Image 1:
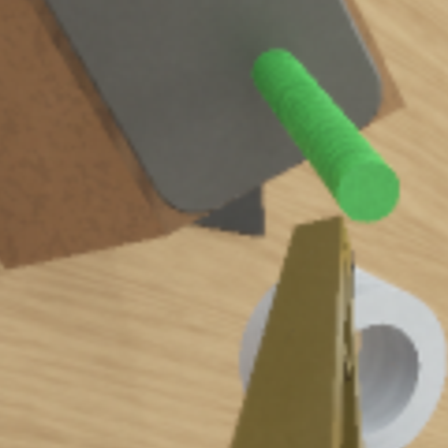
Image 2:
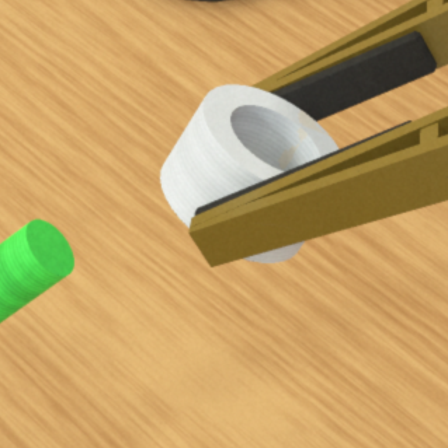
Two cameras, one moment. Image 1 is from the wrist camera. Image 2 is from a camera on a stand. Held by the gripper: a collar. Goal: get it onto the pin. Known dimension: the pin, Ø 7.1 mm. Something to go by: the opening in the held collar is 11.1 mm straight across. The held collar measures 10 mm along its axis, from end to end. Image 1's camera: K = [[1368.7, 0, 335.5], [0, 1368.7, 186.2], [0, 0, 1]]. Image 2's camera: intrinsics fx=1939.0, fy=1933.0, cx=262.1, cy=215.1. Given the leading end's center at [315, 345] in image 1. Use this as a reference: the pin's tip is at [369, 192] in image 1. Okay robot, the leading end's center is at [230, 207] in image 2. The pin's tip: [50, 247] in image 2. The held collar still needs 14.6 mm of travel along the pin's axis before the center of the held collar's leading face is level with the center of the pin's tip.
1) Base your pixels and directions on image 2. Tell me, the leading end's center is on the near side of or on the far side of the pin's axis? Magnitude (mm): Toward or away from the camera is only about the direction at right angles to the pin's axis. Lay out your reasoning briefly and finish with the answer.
Image 2: leading end at [230, 207], pin at [50, 247]
Image 1: leading end at [315, 345], pin at [369, 192]
Let g be the gap along the axis, d the offset away from image 2's camera, and s the offset downward in image 2
s ≈ 7.9 mm
In image 2 it looks 18.6 mm out along the axis: 0.84 g + 0.54 d - 0.01 s = 18.6
In image 1 it looks -13.8 mm across the axis (right is positive): -0.68 d - 0.74 s = -13.8
Solving: g = 14.7 mm, d = 11.7 mm
So: 11.7 mm to the far side
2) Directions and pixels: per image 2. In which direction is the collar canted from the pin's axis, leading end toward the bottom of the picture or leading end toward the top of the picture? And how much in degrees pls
19° down
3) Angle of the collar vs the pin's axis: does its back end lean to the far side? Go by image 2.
no
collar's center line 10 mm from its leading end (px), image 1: [369, 378]
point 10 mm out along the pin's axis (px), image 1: [392, 222]
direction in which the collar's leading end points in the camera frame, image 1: [-0.53, -0.22, 0.82]
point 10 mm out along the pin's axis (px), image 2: [114, 201]
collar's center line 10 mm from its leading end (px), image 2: [274, 141]
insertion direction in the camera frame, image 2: [-0.73, 0.50, 0.46]
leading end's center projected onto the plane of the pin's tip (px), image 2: [138, 272]
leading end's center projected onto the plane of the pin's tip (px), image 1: [288, 291]
